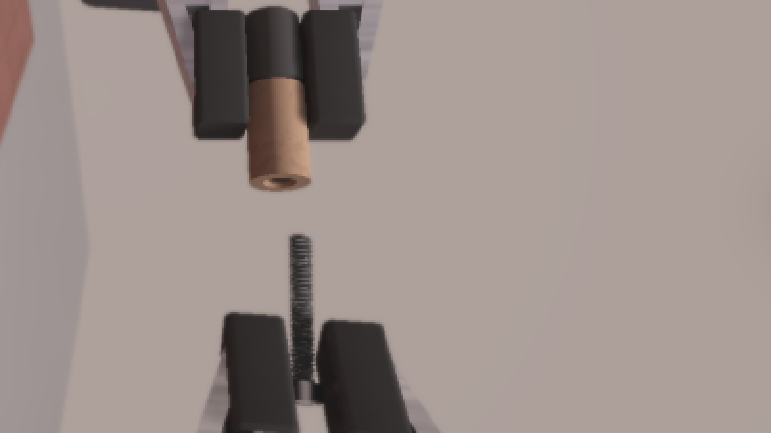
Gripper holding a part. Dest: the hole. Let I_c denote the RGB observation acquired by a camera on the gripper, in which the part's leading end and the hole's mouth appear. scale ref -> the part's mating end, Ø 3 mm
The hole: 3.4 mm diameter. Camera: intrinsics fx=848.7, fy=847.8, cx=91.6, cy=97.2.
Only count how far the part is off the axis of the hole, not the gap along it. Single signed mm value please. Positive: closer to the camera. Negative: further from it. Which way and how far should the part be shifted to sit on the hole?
-2
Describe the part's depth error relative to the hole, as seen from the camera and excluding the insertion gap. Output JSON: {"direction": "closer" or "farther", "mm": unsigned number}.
{"direction": "closer", "mm": 2}
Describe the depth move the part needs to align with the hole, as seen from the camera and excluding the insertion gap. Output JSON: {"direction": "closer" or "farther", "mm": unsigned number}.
{"direction": "farther", "mm": 2}
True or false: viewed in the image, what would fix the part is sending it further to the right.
False
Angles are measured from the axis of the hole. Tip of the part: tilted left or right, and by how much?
Right by 3°
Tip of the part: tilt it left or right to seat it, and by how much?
Left by 3°
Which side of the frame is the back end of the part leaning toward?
Left
